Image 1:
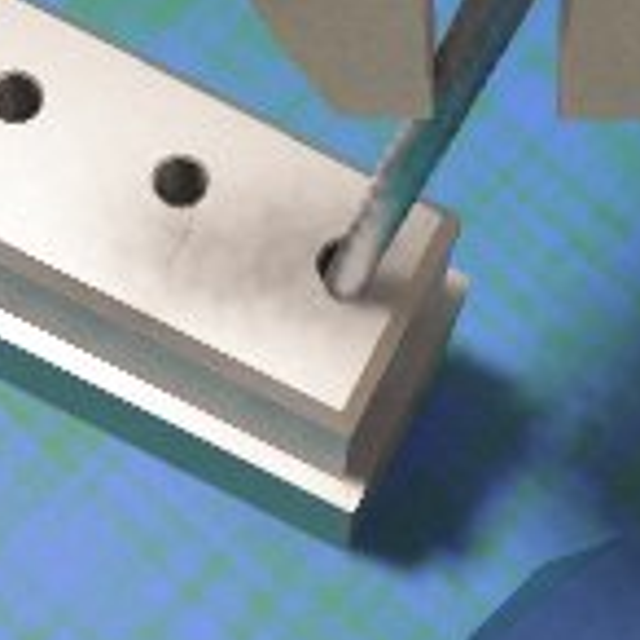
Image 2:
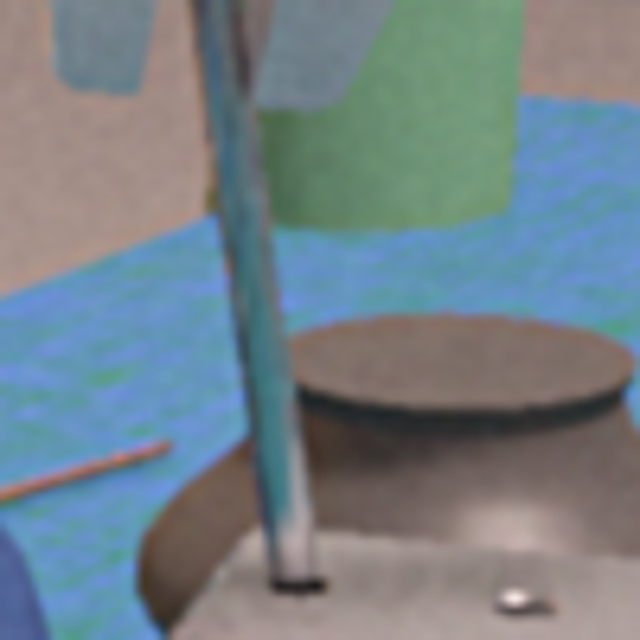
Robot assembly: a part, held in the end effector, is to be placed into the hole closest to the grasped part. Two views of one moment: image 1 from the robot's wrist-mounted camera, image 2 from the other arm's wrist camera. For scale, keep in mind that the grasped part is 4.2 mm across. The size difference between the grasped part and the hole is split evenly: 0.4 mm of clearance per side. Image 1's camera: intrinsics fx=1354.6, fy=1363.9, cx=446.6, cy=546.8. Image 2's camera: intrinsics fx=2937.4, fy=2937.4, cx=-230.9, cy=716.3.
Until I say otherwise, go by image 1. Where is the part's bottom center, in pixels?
(343, 282)
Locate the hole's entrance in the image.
(344, 264)
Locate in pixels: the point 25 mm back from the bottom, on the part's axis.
(400, 178)
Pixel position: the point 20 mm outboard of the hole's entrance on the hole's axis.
(351, 183)
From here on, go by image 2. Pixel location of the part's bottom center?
(293, 571)
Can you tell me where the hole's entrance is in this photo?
(298, 585)
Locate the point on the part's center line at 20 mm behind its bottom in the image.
(262, 349)
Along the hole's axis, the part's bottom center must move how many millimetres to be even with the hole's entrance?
0.5 mm
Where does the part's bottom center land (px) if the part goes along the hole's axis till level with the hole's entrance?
(293, 576)
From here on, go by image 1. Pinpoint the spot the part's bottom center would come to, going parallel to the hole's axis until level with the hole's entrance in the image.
(343, 284)
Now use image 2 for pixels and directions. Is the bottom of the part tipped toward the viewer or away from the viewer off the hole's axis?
away
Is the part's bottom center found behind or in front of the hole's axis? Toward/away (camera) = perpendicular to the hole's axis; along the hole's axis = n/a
behind
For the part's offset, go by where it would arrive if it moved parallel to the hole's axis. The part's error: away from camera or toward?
Away from the camera.
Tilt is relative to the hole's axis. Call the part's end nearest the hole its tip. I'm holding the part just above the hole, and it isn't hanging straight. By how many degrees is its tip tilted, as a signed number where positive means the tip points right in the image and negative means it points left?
9°
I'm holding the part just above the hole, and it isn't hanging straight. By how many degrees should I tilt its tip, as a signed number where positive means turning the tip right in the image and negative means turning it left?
-9°
